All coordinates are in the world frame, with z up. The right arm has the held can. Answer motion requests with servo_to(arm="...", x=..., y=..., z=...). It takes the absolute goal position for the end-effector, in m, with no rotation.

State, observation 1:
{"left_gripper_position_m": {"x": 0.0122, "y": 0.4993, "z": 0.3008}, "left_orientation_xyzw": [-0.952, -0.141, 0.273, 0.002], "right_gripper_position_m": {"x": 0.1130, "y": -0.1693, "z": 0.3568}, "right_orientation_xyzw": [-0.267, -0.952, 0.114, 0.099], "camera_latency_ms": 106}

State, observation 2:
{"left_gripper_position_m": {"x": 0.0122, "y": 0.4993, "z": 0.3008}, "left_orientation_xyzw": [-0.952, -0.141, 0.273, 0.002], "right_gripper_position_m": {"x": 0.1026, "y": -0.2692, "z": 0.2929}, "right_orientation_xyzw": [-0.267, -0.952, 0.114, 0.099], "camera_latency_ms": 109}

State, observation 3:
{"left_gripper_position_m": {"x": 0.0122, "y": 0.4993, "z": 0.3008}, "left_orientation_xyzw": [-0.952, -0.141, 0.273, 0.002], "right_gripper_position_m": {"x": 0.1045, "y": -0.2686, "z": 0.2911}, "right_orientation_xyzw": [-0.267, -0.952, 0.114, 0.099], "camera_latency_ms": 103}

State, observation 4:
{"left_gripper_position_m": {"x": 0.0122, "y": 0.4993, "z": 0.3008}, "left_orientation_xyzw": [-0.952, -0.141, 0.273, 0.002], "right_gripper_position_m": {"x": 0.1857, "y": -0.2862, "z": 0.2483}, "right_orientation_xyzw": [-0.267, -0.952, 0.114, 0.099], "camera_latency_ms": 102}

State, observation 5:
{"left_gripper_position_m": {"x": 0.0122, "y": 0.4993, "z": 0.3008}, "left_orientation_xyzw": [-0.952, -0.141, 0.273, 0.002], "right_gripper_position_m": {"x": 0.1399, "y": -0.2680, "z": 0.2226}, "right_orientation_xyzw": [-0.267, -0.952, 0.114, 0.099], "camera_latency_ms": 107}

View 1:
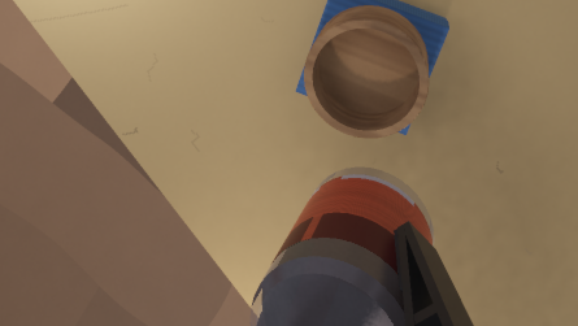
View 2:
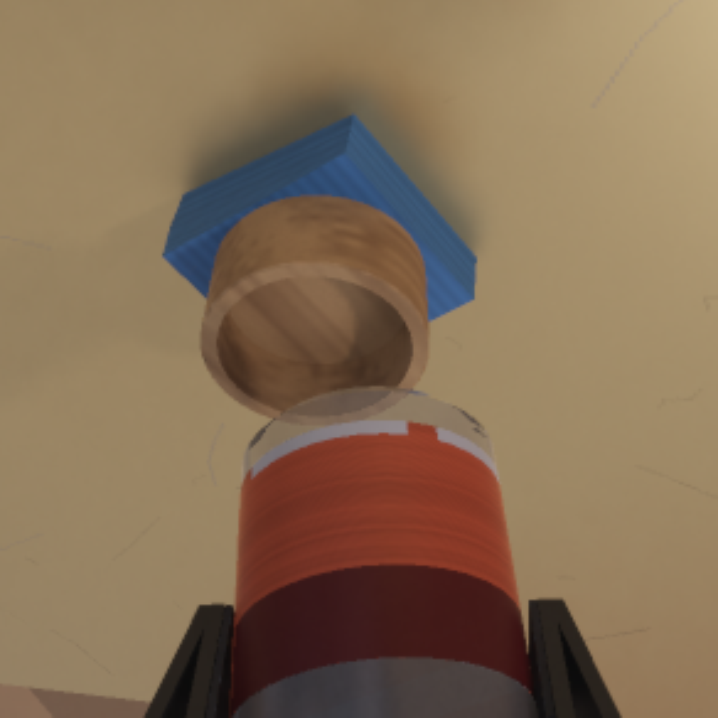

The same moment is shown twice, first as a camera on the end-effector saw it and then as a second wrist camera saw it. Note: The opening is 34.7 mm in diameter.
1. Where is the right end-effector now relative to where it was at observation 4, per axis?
{"x": -0.0458, "y": 0.0182, "z": -0.0257}
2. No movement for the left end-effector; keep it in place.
servo_to(arm="left", x=0.0122, y=0.4993, z=0.3008)
